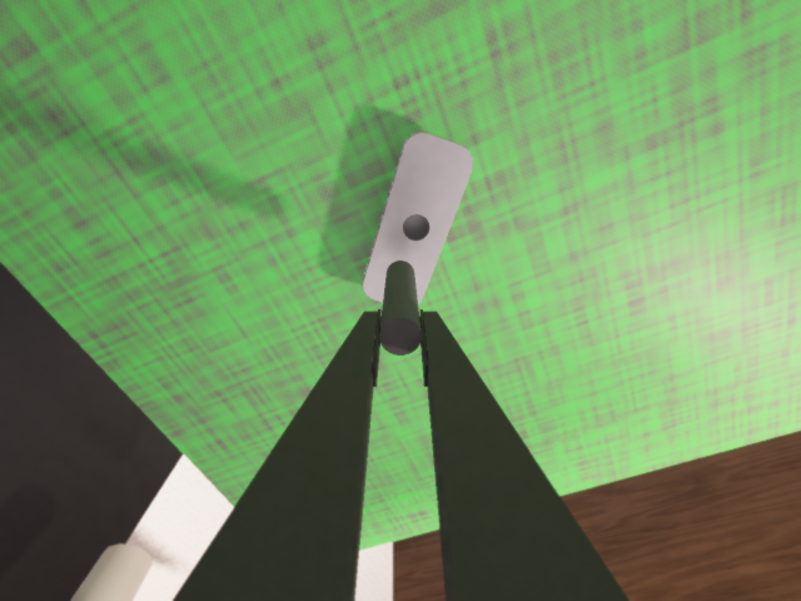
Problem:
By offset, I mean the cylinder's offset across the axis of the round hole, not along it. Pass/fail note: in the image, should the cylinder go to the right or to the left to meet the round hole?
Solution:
To the right

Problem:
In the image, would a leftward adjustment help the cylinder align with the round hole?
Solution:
No

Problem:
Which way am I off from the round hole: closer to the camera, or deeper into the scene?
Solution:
Deeper into the scene.

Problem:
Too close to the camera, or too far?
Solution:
Too far.

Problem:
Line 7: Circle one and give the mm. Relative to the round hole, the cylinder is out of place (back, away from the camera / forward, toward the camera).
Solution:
Back, away from the camera, 14.7 mm

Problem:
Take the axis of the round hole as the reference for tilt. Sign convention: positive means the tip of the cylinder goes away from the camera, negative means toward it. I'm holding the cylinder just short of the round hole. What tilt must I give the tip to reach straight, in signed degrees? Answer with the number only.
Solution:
-3
